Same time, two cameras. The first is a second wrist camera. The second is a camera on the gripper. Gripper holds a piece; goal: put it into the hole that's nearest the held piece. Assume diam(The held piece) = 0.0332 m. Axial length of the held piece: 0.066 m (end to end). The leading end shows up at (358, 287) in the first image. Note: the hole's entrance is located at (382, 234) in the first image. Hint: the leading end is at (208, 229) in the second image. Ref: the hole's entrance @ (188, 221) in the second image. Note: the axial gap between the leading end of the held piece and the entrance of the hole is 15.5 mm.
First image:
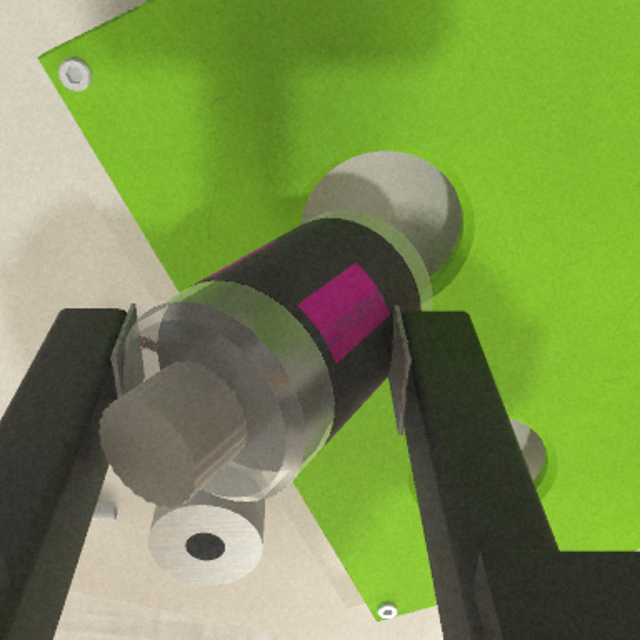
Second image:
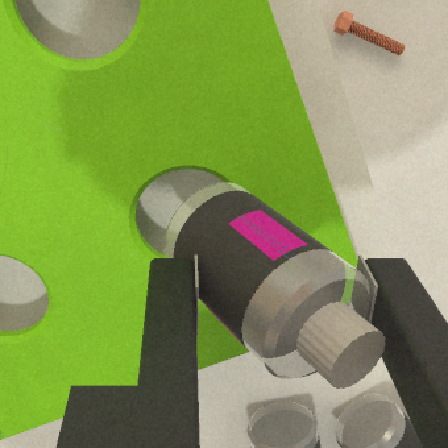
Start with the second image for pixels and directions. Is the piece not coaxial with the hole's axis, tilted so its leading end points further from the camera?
no

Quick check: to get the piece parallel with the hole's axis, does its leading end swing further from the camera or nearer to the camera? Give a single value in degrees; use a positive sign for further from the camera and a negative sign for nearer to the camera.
7

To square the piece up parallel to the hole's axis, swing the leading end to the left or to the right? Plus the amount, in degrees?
29° right

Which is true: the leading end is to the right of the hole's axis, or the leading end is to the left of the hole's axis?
right

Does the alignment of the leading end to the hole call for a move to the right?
no

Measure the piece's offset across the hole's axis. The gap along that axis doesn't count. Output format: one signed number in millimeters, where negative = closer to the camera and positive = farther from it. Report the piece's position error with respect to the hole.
-4.4

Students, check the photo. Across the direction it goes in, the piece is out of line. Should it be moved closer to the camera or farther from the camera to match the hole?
Farther
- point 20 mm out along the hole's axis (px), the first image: (391, 276)
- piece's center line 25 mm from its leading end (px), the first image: (297, 335)
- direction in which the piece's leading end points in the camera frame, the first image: [0.49, -0.39, 0.78]
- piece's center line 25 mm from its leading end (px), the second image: (255, 270)
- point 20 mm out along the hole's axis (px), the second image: (189, 250)
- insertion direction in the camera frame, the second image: [-0.01, -0.52, 0.85]
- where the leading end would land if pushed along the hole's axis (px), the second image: (206, 208)
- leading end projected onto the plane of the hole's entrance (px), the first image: (354, 254)
